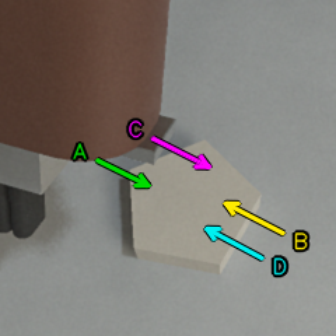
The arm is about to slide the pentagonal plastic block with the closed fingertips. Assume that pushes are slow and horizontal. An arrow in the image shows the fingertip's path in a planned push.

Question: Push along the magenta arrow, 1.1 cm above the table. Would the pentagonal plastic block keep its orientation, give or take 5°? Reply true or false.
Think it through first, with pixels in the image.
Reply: The push goes from (153, 138) to (208, 166).
In the image, it goes mostly right.
The center of mass is at (190, 207).
The push's line passes above the center of mass.
Pushing right, above the center of mass, turns it clockwise.
Answer: false
